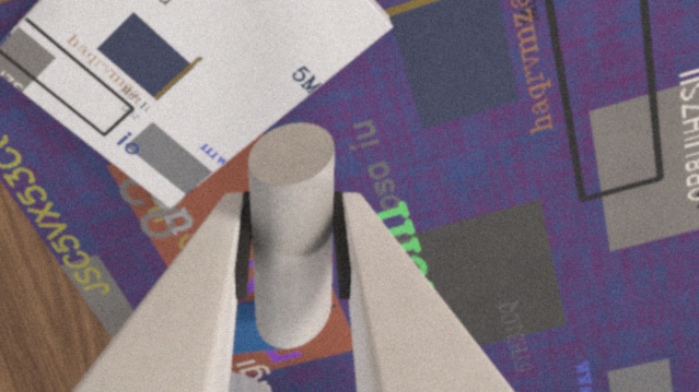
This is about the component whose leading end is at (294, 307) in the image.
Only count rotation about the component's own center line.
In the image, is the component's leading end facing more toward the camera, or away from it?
Away
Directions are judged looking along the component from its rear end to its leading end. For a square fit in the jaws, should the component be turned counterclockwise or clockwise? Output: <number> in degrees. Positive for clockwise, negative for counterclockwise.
-13
